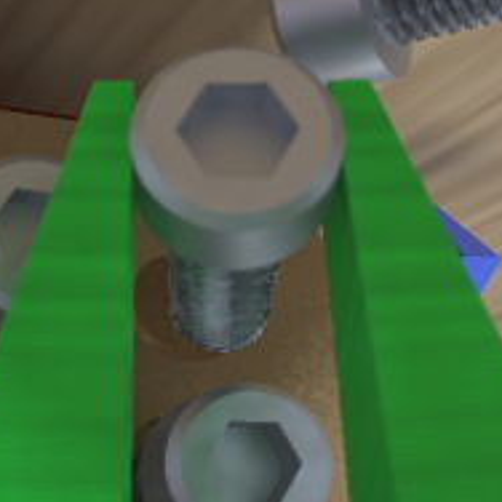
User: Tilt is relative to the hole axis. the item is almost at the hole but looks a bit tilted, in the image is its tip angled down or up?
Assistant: its tip is angled down.
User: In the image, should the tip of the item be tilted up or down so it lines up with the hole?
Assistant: up
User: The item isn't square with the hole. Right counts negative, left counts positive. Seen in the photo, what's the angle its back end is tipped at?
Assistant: 17°
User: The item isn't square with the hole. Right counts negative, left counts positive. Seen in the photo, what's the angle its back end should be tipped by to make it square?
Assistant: -17°
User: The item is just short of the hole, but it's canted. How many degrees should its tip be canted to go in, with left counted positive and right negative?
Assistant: +17°
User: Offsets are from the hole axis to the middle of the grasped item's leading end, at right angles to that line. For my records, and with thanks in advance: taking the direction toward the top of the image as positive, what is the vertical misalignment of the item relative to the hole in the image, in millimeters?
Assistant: -3 mm
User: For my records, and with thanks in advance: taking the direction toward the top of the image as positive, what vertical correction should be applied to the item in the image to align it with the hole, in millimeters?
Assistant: +3 mm
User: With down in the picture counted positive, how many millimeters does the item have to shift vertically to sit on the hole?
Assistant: -3 mm
